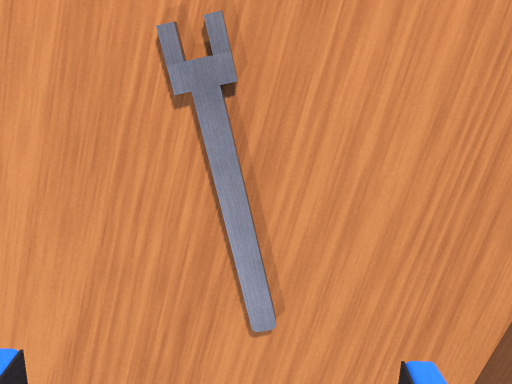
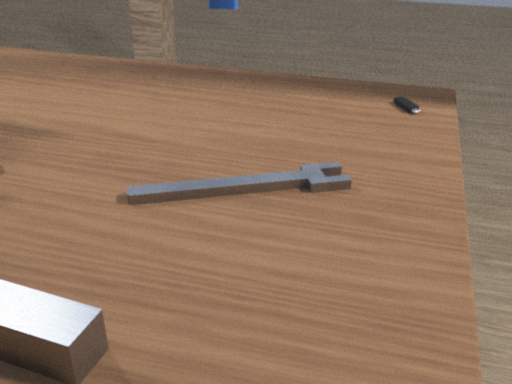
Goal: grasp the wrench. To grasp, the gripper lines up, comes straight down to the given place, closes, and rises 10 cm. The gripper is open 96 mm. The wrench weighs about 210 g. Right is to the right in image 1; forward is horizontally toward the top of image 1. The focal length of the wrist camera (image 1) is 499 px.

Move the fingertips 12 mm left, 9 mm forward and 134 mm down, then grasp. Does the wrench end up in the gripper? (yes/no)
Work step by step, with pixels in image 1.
Open fingertips: [118, 188] and [306, 194]
Their height above the table: 22 mm
Way in: clear.
Between the pads: nothing. They close 14 mm short of it.
Answer: no

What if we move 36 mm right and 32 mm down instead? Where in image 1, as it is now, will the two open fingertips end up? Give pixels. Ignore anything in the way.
[184, 310] and [483, 319]
